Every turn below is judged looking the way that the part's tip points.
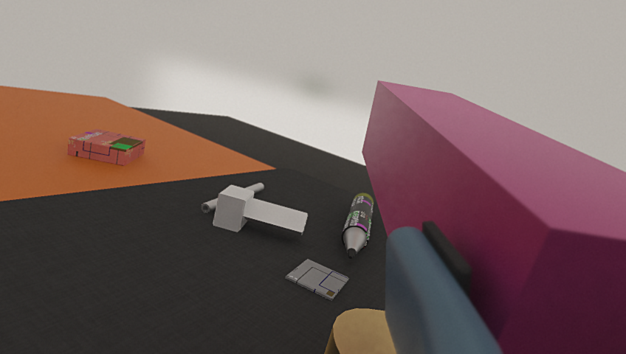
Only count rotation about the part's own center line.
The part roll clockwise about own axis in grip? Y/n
yes
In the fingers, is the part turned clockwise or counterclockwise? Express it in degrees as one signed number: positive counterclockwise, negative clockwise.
-11.9
